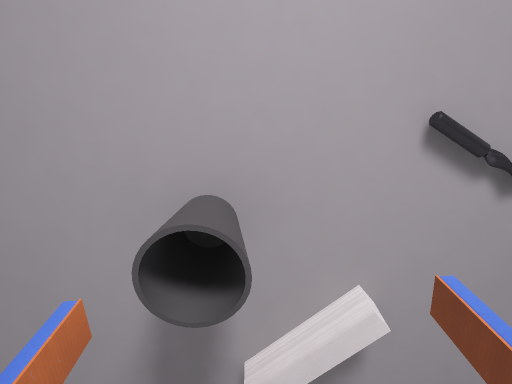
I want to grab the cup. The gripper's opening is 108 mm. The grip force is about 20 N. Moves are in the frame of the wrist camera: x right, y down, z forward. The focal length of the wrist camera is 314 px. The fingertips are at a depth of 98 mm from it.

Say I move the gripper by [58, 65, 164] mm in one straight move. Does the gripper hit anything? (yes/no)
yes
